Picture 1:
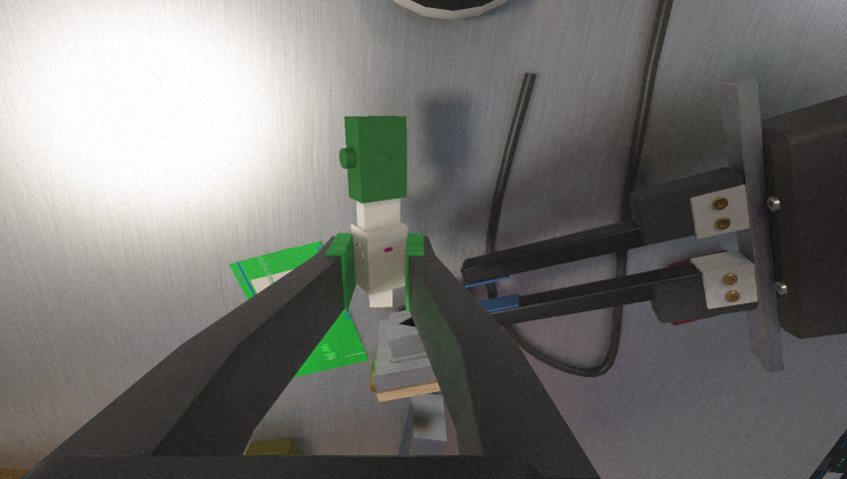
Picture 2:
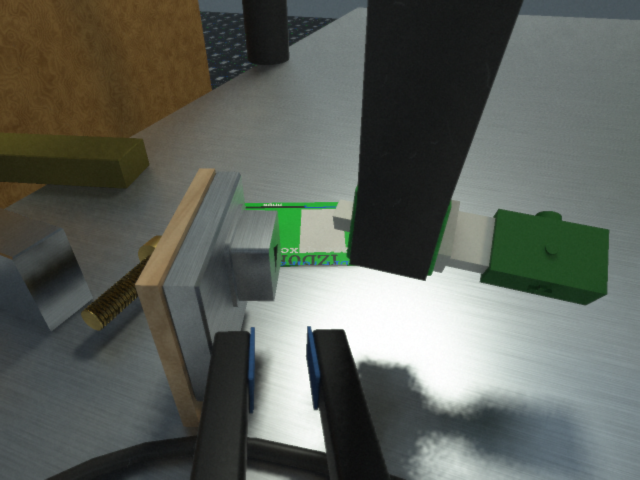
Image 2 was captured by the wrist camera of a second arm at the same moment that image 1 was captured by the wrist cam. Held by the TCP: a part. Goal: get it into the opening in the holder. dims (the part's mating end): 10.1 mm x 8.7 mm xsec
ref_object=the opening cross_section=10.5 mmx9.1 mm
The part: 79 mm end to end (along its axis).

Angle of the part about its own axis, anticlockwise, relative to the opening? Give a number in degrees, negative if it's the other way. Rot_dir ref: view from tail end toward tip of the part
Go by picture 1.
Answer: 32
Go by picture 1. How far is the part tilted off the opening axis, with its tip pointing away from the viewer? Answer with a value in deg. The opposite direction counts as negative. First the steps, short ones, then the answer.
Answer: If it were straight, the part would be seen about 59° from end-on
It's seen about 62° from end-on
Its tail end leans 62 - 59 = 3° away from the viewer, so its tip points toward the viewer
Final answer: -3
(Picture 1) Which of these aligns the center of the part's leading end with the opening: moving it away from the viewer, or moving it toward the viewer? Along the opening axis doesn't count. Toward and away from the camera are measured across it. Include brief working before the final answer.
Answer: Picture 1: tip at [381, 304], opening at [410, 321]
Picture 2: tip at [335, 214], opening at [275, 255]
Let g be the gap along the axis, d the offset away from picture 1's camera, and s the offset to the right in picture 1
s ≈ -10.4 mm
In picture 1 it looks 11.0 mm out along the axis: 0.83 g + 0.56 d + 0.02 s = 11.0
In picture 2 it looks -13.3 mm across the axis (down is positive): 0.65 d + 0.76 s = -13.3
Solving: g = 19.1 mm, d = -8.3 mm
Final answer: Away
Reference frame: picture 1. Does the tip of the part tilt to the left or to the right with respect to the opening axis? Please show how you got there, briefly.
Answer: Tip at [381, 304]
50 mm back along its center line: [377, 193]
If it were straight, that would be at [348, 199]
The difference has a component of 30.0 px to the right
At about 2.53 px/mm, that's 30.0 / 2.53 = 11.9 mm
Its tail end leans asin(11.9 / 50) = 14° that way, so its tip points to the left
Final answer: Left
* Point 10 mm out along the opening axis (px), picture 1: [405, 304]
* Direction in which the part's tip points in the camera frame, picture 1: [0.00, 0.94, 0.34]
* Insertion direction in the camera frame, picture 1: [0.23, 0.89, 0.40]
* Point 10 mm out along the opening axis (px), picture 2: [306, 255]
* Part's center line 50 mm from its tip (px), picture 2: [494, 247]
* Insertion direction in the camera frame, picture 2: [-1.00, -0.01, 0.04]
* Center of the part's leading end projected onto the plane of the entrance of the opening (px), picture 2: [276, 214]
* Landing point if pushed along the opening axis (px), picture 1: [392, 338]
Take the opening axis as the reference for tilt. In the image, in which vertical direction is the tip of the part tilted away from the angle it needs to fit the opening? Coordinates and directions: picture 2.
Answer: Up
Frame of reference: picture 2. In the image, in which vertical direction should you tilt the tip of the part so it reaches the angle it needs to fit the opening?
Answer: Down
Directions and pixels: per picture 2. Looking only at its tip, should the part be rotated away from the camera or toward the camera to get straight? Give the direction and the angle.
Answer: Toward the camera, 8°
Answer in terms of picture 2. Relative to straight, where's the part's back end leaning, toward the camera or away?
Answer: It's leaning toward the camera.
